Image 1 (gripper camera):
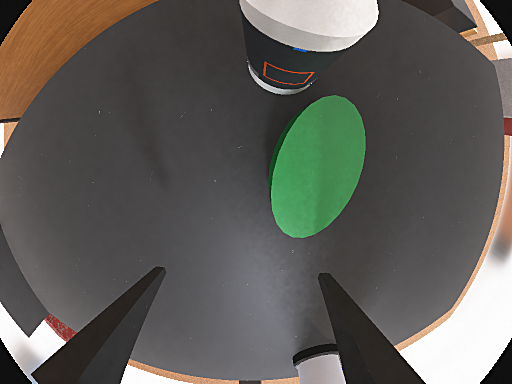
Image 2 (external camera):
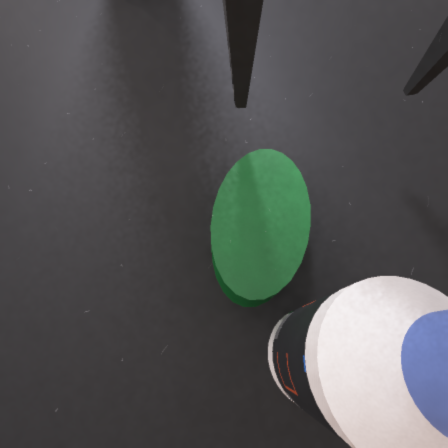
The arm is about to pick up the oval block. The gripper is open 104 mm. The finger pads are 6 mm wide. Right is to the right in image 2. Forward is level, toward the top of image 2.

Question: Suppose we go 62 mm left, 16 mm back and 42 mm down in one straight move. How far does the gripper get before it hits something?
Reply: All the way
